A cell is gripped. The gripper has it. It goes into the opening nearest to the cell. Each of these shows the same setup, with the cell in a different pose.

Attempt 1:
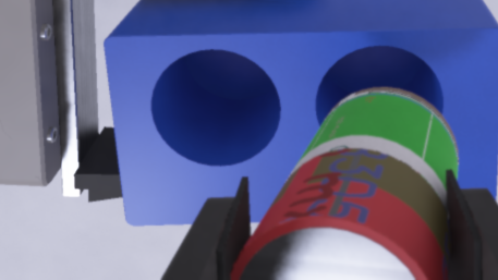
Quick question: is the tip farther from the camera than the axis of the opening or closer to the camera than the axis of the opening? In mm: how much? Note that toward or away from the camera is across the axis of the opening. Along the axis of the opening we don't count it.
2.7 mm closer
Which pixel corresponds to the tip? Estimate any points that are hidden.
[386, 155]
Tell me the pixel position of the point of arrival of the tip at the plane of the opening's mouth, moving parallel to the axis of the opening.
[378, 96]

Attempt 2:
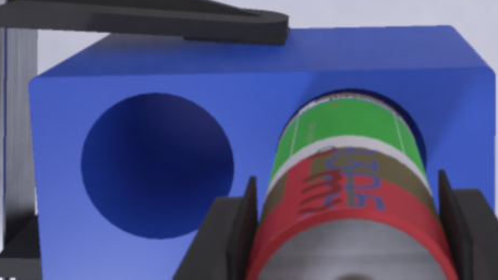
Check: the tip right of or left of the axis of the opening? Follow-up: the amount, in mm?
0.9 mm left
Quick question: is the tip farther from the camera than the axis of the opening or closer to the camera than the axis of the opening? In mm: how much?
0.2 mm closer
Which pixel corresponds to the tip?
[347, 161]
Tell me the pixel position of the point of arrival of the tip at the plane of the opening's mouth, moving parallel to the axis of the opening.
[347, 161]

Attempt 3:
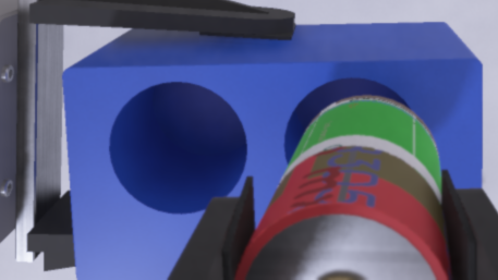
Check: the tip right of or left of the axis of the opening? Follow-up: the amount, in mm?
3.4 mm right
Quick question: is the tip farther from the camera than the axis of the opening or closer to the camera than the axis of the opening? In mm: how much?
1.4 mm closer
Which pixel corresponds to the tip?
[368, 164]
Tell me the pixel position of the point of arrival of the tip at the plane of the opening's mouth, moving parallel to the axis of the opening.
[365, 138]

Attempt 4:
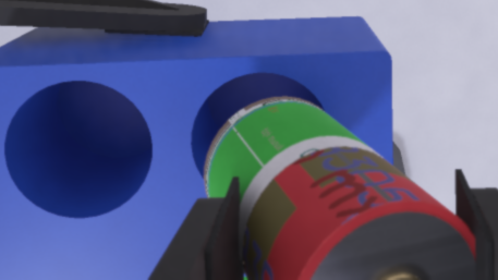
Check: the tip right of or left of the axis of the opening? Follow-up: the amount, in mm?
3.7 mm right
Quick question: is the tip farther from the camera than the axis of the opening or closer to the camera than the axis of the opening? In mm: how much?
0.3 mm closer
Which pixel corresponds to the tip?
[276, 166]
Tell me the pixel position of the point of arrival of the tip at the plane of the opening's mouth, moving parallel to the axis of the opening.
[276, 139]

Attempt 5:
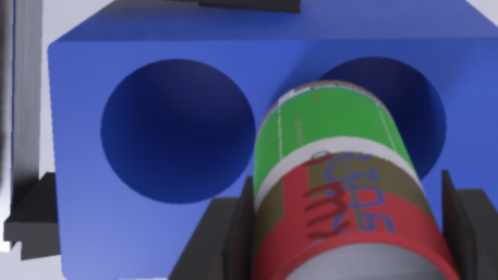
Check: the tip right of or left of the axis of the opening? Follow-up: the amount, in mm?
11.0 mm left
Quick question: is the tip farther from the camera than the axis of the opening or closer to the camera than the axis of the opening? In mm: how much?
1.4 mm farther
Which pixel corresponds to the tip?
[327, 147]
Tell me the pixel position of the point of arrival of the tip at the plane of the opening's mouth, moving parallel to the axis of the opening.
[326, 142]

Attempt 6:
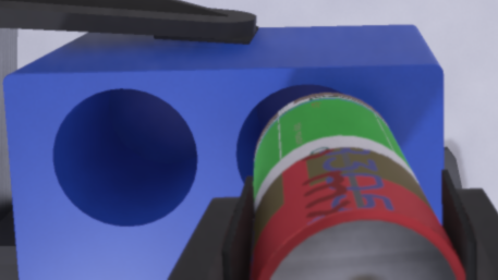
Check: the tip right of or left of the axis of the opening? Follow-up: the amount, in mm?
4.5 mm right
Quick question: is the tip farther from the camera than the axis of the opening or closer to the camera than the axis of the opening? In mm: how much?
2.5 mm closer
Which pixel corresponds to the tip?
[326, 161]
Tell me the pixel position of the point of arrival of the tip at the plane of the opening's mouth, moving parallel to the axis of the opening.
[326, 145]

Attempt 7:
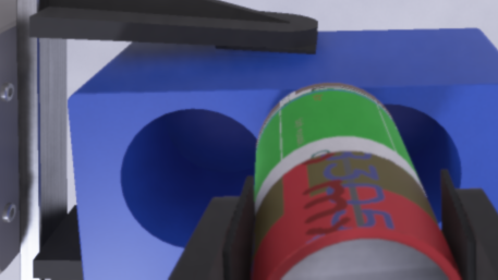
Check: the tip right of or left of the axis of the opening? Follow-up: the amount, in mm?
13.3 mm left
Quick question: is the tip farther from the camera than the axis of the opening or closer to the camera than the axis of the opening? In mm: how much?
8.1 mm closer
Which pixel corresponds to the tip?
[328, 149]
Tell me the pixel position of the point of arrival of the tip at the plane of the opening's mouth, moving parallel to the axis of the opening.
[328, 146]

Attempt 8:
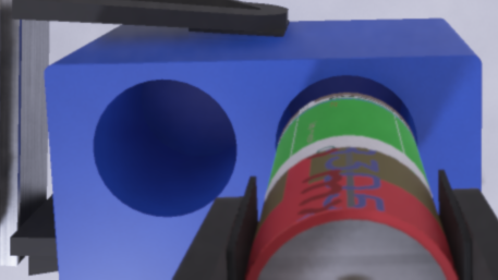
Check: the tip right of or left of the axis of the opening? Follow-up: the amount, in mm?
0.0 mm
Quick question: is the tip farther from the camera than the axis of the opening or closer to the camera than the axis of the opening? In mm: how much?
0.0 mm
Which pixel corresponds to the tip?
[347, 161]
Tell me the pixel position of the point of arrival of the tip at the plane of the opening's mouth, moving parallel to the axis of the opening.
[346, 144]
